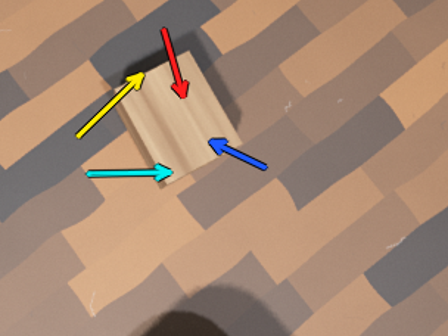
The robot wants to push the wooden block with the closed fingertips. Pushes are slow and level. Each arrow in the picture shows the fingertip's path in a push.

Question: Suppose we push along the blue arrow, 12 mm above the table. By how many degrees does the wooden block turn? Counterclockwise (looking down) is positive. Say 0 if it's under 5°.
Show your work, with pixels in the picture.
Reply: The push goes from (264, 167) to (211, 141).
In the picture, it goes mostly left.
The center of mass is at (174, 122).
The push's line passes through the center of mass.
Pushing left, through the center of mass, slides it with almost no turn.
Answer: 0
